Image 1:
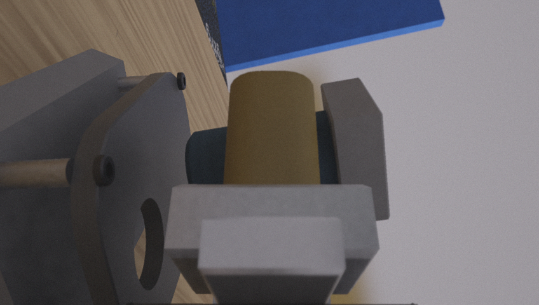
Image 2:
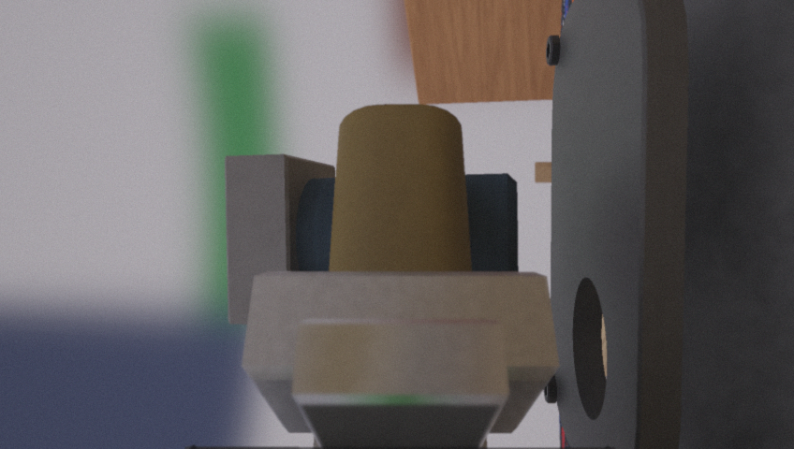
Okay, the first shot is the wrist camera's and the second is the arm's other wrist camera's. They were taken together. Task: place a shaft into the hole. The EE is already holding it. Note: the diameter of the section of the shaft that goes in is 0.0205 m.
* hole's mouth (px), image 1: (150, 243)
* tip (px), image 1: (196, 171)
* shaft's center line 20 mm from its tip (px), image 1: (272, 159)
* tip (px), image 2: (517, 234)
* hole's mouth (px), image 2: (587, 347)
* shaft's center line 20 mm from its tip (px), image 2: (399, 235)
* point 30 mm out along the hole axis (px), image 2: (389, 345)
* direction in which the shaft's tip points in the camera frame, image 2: [0.98, -0.01, -0.19]
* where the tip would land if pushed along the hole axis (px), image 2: (574, 234)
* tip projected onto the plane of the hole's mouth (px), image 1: (160, 173)
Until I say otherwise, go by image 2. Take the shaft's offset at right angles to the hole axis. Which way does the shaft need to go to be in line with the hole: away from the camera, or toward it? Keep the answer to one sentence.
It needs to go toward the camera.
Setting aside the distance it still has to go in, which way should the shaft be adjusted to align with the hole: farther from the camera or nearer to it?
Nearer
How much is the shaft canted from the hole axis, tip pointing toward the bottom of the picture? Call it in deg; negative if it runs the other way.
0.3
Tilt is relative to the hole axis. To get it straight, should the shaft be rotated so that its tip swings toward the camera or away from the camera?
Away from the camera
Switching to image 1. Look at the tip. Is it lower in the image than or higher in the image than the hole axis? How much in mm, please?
16.9 mm higher
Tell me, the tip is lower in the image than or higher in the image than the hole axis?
higher
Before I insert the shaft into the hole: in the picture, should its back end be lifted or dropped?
Dropped
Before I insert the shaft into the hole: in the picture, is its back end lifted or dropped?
Lifted
